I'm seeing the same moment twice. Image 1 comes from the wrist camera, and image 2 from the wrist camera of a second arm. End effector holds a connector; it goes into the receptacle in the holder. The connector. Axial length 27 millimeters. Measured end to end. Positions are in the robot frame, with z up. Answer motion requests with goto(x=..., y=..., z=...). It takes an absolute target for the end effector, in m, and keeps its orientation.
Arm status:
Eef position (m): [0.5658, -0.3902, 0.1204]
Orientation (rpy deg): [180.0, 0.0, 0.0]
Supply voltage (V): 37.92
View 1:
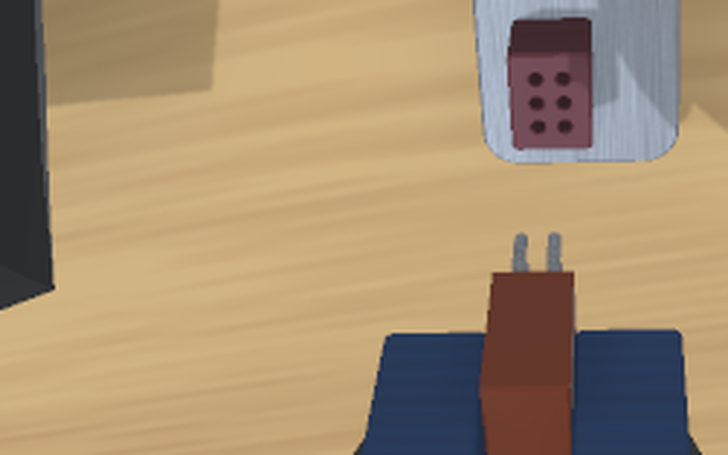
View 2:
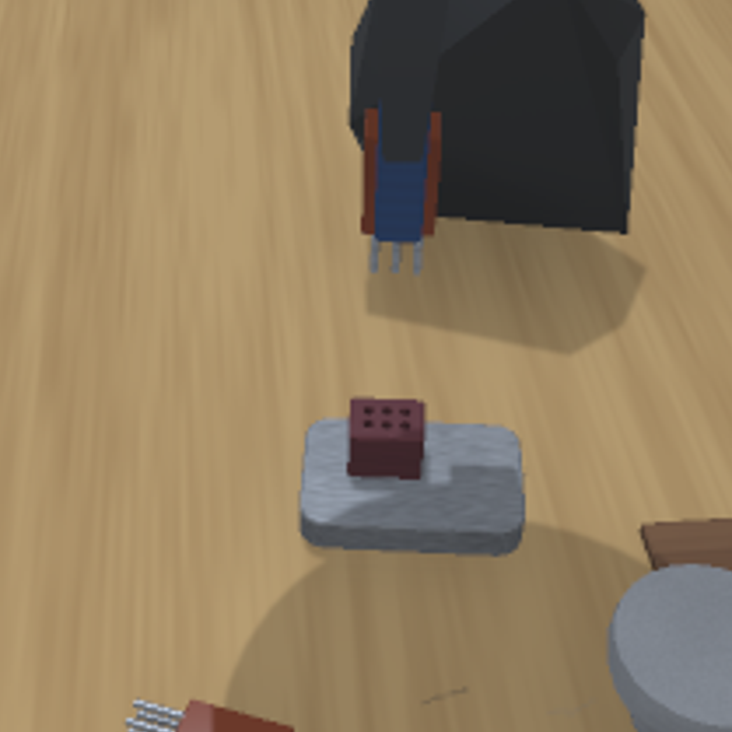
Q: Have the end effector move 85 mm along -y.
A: goto(x=0.5658, y=-0.4752, z=0.1204)

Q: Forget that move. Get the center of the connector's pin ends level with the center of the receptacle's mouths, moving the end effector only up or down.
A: goto(x=0.5658, y=-0.3902, z=0.0840)
